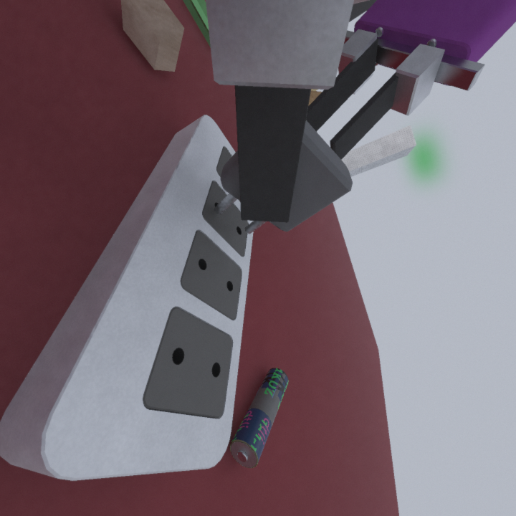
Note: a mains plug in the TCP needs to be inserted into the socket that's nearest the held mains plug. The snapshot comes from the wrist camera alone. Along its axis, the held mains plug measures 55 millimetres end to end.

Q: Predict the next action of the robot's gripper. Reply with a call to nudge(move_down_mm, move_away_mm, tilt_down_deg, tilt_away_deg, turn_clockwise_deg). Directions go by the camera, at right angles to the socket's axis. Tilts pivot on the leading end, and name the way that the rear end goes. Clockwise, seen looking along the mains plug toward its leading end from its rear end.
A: nudge(-1.7, 3.3, 15, 11, 0)
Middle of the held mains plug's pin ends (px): [233, 221]
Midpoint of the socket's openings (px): [229, 219]
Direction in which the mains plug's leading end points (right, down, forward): [-0.67, 0.44, 0.60]
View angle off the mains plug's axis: 52°
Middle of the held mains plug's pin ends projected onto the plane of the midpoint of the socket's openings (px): [227, 223]
